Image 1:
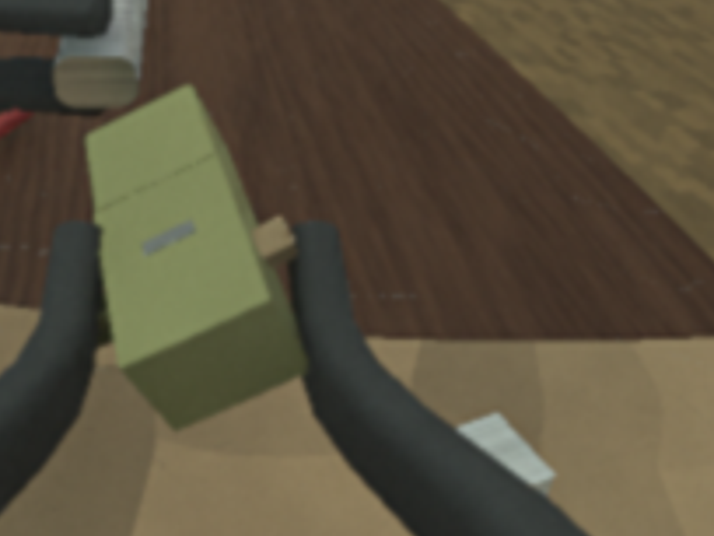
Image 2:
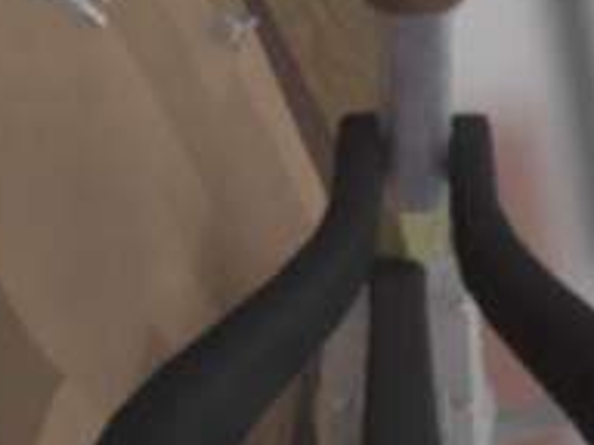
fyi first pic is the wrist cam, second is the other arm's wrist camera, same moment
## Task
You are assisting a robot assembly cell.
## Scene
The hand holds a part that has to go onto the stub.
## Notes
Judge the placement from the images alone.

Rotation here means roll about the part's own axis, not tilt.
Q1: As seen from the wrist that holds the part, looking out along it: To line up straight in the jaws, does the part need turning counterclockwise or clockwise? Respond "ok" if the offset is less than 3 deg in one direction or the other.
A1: Clockwise
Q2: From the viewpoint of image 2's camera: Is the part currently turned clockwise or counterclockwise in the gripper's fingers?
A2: Clockwise
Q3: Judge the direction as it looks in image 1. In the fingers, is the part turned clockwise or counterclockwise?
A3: Counterclockwise
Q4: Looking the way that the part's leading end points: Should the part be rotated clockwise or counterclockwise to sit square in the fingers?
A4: Clockwise
